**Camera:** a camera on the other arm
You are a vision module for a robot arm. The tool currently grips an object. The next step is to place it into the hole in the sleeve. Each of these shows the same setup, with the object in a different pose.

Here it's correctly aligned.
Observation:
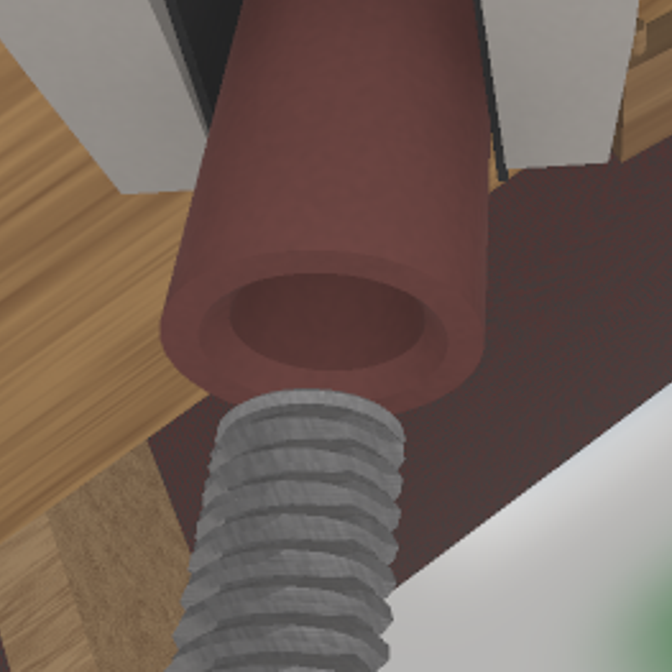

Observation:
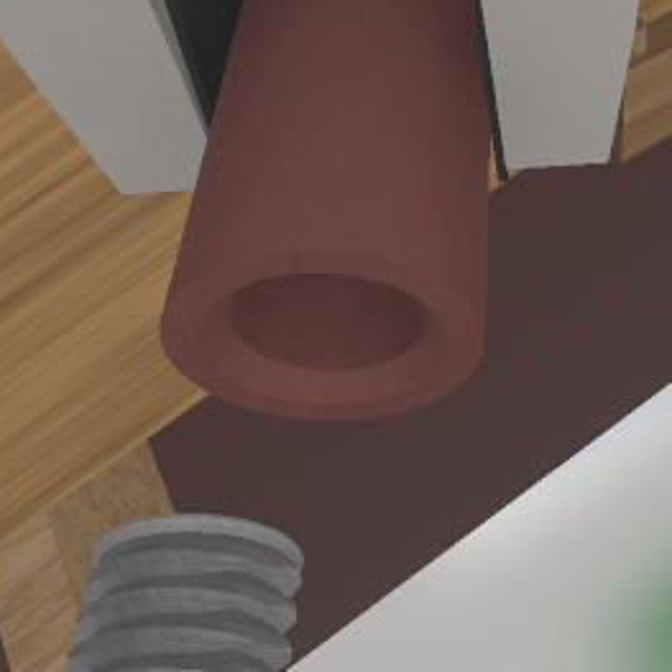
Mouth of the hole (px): (325, 342)

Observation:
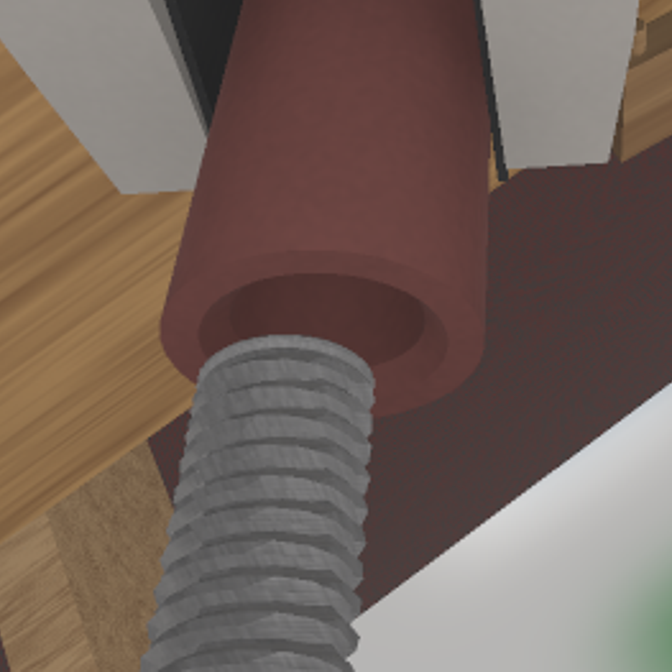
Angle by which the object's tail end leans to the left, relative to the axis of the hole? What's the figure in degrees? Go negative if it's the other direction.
-2
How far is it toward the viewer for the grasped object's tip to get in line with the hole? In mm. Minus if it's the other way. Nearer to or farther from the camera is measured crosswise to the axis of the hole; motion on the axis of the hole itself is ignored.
2.5
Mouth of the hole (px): (325, 342)

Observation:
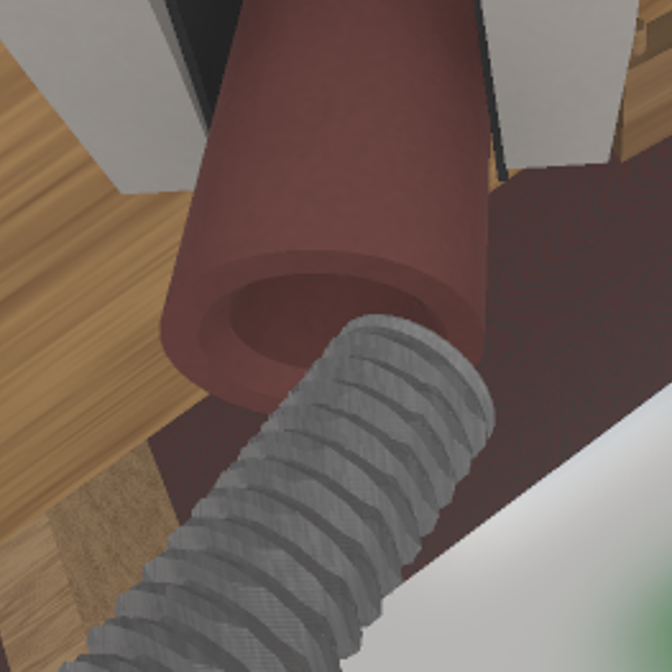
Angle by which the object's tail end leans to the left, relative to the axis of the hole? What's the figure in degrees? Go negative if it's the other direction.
29
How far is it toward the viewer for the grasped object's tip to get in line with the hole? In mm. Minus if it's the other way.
-2.9
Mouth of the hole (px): (325, 342)

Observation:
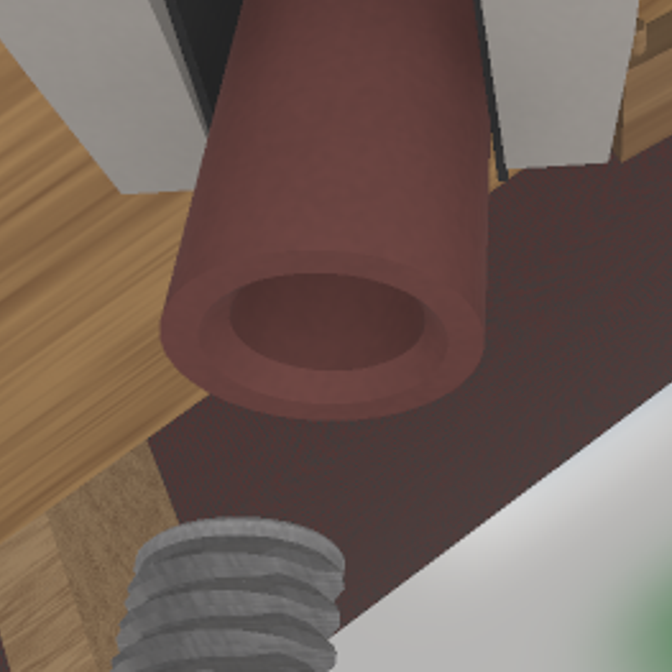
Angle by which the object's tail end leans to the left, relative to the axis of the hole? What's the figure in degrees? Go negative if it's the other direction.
0
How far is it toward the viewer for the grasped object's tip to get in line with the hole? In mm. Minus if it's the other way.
-0.4
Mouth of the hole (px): (325, 342)

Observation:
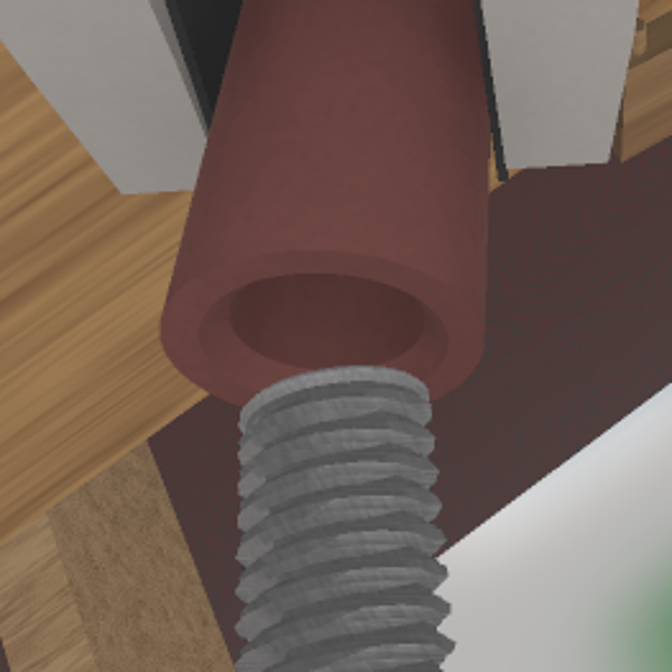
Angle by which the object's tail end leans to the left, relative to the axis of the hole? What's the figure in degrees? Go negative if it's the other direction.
-9
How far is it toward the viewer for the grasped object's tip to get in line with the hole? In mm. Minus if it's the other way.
-1.7
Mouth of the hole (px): (325, 342)
